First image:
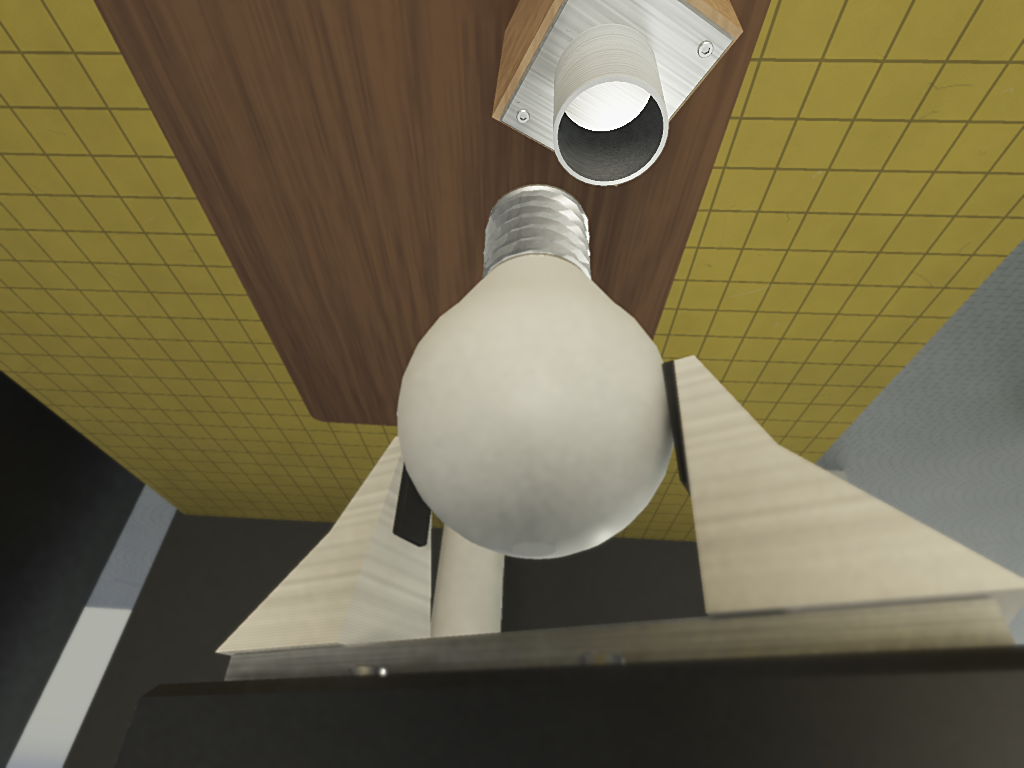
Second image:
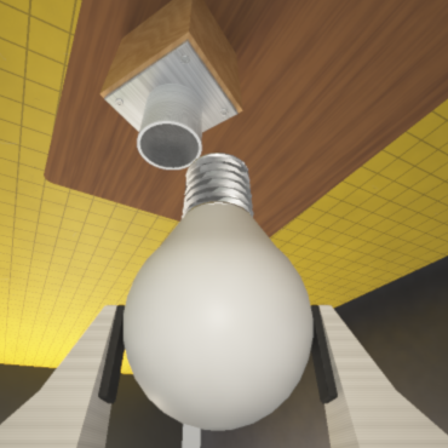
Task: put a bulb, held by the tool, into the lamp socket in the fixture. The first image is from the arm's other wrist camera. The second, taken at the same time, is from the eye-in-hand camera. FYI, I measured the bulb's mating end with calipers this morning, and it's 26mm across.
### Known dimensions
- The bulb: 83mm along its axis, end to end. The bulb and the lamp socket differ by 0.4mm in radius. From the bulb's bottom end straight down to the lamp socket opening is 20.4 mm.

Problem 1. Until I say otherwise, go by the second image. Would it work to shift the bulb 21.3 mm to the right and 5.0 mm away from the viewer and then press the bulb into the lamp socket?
No. That move goes the wrong way. Shift the bulb 21.3 mm to the left and 5.0 mm away from the viewer. Then guide it straight in.
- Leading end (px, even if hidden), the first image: (537, 225)
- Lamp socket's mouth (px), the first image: (609, 135)
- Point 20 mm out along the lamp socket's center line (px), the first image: (613, 181)
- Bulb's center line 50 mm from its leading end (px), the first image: (535, 385)
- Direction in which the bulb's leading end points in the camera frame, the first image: [0.04, -0.81, 0.58]
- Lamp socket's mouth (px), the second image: (169, 147)
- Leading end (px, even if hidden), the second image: (217, 174)
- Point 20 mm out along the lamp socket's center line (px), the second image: (165, 179)
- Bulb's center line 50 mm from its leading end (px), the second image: (217, 291)
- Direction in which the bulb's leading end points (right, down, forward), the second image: [0.00, -0.75, 0.66]
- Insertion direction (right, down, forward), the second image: [-0.02, -0.76, 0.64]
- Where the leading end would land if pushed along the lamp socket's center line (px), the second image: (217, 141)
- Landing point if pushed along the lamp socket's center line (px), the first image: (539, 178)
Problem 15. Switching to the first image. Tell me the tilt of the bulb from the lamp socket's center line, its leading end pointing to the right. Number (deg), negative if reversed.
-1
